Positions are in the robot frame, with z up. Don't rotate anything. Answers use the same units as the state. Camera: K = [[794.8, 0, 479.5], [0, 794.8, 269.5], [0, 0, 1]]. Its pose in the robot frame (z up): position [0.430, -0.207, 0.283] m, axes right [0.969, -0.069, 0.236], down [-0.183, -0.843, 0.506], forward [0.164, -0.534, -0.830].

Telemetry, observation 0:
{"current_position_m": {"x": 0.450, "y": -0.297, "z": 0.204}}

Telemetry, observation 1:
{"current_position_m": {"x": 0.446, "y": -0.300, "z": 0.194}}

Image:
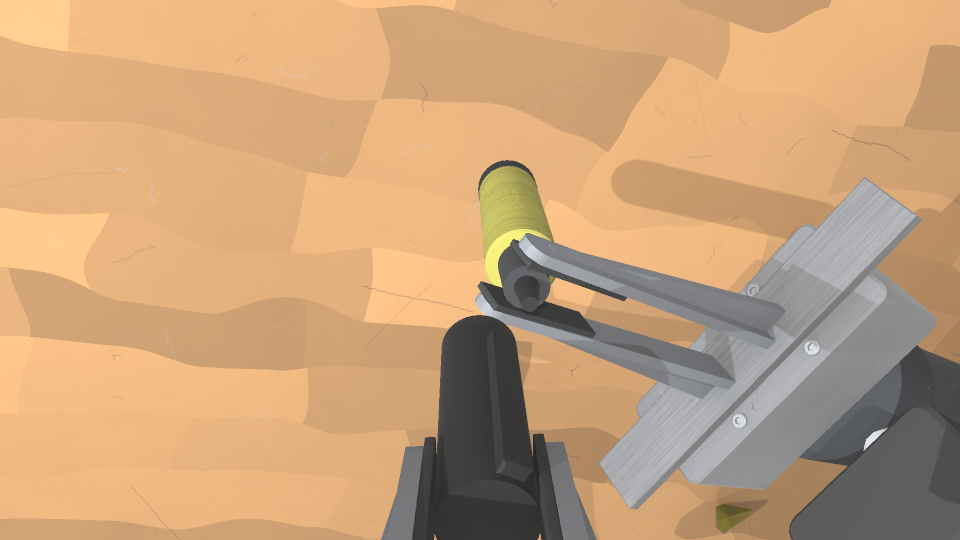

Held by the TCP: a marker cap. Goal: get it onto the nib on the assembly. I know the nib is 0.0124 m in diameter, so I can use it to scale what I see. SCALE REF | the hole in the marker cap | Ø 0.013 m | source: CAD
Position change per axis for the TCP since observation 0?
{"x": -0.004, "y": -0.003, "z": -0.010}
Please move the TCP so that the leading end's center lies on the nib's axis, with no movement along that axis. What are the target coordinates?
{"x": 0.458, "y": -0.300, "z": 0.196}
